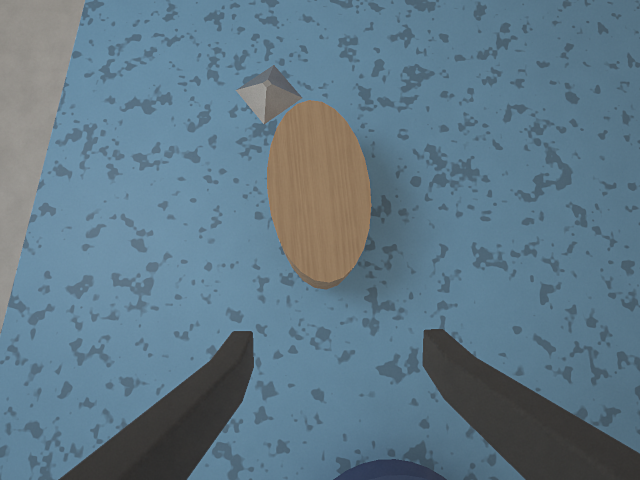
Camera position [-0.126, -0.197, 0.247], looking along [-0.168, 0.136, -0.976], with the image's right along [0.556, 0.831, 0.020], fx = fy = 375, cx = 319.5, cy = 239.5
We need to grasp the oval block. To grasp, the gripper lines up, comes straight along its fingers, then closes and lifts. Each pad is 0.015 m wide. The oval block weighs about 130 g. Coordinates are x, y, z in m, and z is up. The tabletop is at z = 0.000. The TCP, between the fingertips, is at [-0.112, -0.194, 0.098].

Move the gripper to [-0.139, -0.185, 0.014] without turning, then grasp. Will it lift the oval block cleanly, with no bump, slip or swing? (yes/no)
no
